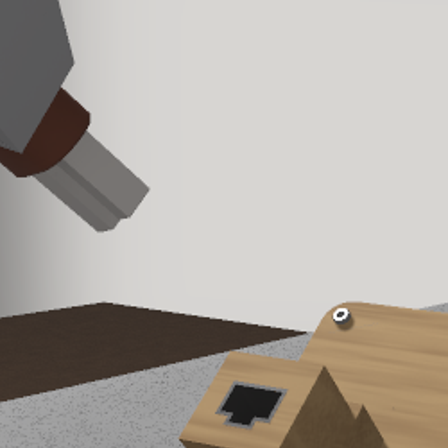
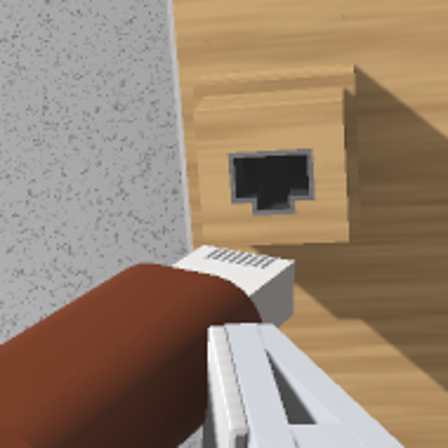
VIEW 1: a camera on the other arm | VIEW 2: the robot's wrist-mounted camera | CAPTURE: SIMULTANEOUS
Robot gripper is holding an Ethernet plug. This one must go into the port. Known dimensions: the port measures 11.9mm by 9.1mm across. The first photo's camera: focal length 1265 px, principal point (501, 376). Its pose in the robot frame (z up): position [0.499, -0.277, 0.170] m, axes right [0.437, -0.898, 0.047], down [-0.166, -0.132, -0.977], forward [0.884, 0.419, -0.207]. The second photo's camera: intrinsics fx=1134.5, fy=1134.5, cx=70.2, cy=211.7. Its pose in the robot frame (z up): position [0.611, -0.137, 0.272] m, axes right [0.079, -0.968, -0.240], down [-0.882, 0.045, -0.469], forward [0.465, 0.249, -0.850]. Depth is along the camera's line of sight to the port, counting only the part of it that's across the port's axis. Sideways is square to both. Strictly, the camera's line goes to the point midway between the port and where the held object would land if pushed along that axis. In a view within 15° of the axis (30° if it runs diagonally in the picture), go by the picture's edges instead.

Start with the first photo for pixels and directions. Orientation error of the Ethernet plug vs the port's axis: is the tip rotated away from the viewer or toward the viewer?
Toward
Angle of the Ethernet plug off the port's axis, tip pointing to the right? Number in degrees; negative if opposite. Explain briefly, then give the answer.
Tip at (123, 207)
10 mm back along its center line: (78, 168)
If it were straight, that would be at (94, 165)
The difference has a component of 14.5 px to the left
At about 6.1 px/mm, that's 14.5 / 6.1 = 2.4 mm
Its back end leans asin(2.4 / 10) = 14° that way, so its tip points to the right
Answer: +14
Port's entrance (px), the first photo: (251, 401)
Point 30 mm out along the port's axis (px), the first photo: (186, 306)
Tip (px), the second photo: (248, 278)
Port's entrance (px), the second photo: (271, 176)
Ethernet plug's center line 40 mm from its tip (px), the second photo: (53, 423)
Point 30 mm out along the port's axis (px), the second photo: (257, 224)
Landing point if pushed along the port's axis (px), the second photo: (276, 174)
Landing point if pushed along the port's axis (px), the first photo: (256, 400)
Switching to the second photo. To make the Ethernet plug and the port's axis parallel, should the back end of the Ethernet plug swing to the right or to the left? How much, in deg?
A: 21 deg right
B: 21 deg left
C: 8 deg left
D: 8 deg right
A
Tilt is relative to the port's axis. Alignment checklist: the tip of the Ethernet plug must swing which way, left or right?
left
